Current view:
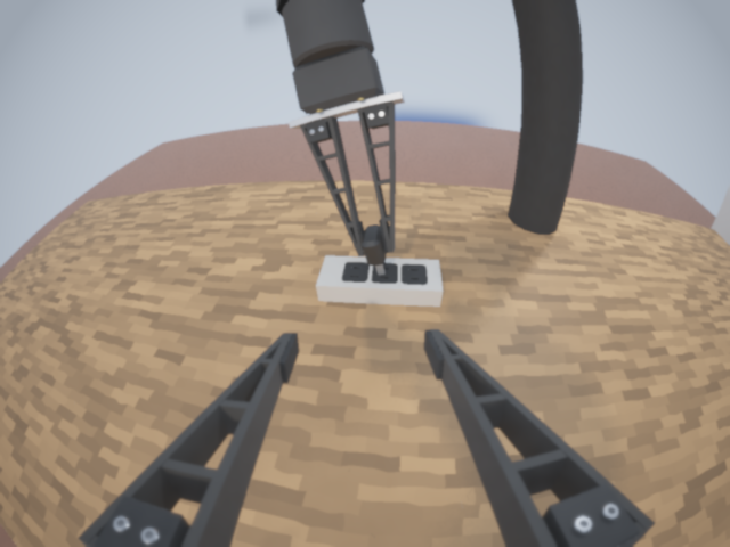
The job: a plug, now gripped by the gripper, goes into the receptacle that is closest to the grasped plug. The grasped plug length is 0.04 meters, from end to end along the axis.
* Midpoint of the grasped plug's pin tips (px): (382, 270)
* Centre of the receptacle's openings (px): (385, 272)
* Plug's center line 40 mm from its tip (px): (371, 233)
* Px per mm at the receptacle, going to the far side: 0.7
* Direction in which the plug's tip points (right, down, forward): [0.27, 0.76, 0.60]
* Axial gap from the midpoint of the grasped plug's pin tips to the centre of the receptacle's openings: 3.1 mm
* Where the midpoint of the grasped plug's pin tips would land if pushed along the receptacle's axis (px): (382, 272)
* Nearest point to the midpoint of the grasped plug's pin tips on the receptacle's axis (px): (385, 270)
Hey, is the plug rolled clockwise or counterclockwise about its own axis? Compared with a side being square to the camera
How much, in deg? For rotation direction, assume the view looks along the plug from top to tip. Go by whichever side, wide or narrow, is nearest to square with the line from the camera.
Clockwise, 14 deg
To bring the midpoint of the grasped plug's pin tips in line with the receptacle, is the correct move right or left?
Right
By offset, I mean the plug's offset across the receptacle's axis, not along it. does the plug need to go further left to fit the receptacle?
no
